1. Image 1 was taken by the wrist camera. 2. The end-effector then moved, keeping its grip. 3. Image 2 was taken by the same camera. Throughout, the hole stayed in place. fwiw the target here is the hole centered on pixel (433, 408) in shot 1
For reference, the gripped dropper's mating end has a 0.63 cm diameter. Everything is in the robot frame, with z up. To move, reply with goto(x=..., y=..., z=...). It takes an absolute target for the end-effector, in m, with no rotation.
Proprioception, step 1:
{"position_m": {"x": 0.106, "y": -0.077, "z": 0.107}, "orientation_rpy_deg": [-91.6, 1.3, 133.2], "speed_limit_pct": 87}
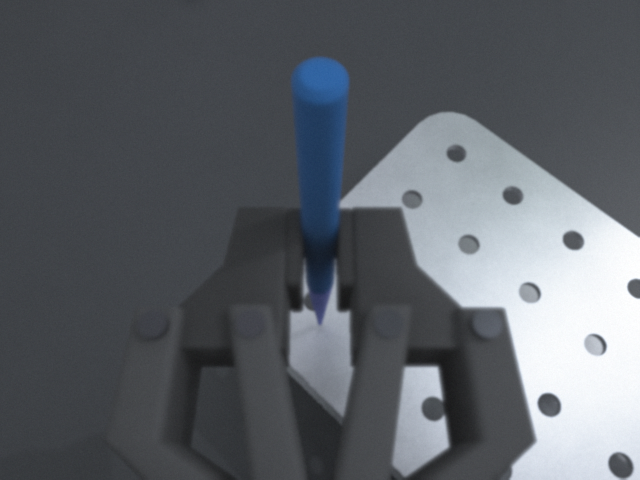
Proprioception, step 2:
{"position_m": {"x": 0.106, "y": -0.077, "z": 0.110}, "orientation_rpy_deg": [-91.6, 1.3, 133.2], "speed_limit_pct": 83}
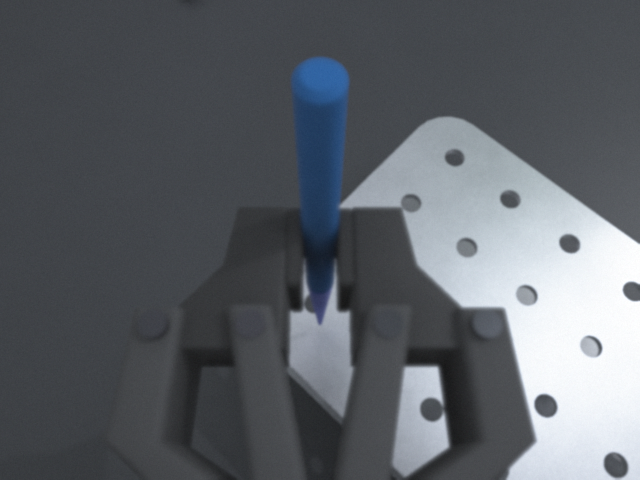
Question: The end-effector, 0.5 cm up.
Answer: goto(x=0.106, y=-0.077, z=0.115)
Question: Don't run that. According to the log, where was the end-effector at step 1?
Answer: {"x": 0.106, "y": -0.077, "z": 0.107}
